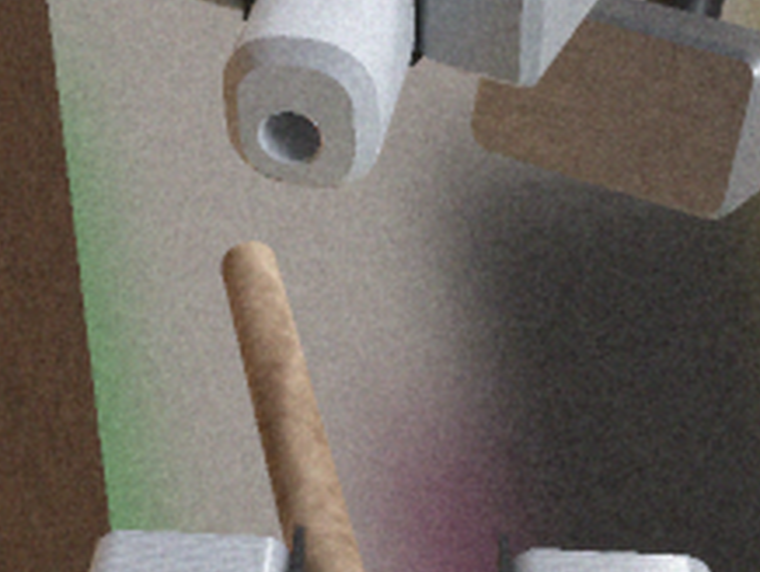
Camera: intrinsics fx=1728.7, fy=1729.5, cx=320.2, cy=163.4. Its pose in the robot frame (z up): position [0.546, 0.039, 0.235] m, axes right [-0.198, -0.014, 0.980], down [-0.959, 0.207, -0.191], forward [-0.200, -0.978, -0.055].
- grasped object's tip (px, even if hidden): (247, 260)
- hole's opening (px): (290, 138)
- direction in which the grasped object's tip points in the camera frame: [-0.18, -0.49, 0.85]
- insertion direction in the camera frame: [0.23, -0.61, 0.76]
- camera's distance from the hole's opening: 16.5 cm
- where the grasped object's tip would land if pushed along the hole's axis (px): (290, 153)
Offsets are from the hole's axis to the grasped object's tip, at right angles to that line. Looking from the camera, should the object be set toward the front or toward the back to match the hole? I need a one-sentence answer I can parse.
It should be set toward the front.
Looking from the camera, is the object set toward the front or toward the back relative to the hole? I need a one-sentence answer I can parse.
It is set toward the back.
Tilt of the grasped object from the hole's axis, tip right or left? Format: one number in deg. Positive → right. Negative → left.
-19
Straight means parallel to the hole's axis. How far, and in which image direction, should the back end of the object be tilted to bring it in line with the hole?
19° to the left
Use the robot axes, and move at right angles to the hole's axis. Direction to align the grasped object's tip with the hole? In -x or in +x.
+x
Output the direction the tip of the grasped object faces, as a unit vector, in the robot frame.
[0.34, -0.93, -0.12]
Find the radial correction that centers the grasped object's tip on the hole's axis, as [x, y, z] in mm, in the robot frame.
[1.6, 0.8, 0.4]
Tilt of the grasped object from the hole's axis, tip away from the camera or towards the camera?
away
